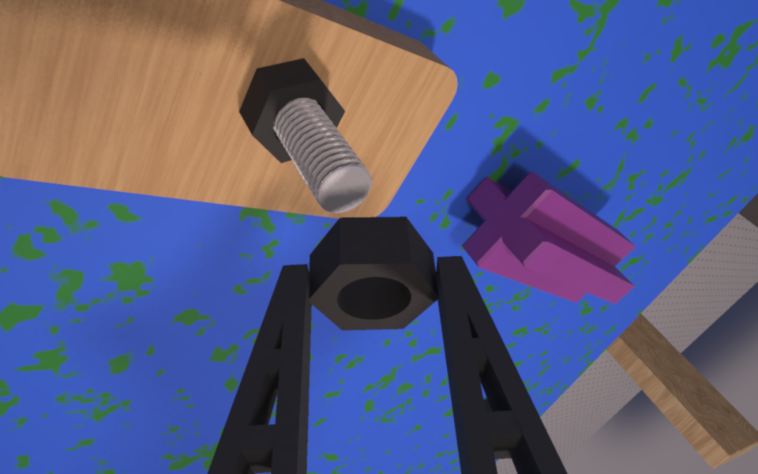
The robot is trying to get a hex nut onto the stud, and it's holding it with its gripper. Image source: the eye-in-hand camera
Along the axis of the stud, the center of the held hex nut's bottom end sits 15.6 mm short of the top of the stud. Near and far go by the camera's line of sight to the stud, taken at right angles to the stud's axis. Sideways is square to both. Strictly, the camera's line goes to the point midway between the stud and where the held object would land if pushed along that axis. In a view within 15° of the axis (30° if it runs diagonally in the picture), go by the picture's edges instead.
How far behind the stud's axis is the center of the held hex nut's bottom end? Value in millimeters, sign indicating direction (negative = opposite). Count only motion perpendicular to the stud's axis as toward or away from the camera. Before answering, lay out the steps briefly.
Leading end at (371, 252), stud at (346, 191)
Gap along the axis ≈ 15.6 mm
Pushed straight on, it lands at (337, 199)
Its miss has a component of 1.7 px away from the viewer
Scale that way ≈ 3.52 px/mm
Offset = 1.7 / 3.52 = 0.5 mm
=> 0.5

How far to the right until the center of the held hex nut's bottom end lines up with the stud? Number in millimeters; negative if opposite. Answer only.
2.3

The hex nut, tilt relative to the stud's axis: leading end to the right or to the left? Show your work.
Leading end at (371, 252)
10 mm back along its center line: (374, 298)
If it were straight, that would be at (397, 292)
The difference has a component of 22.9 px to the left
At about 5.94 px/mm, that's 22.9 / 5.94 = 3.9 mm
Its tail end leans asin(3.9 / 10) = 23° that way, so its leading end points to the right
=> Right
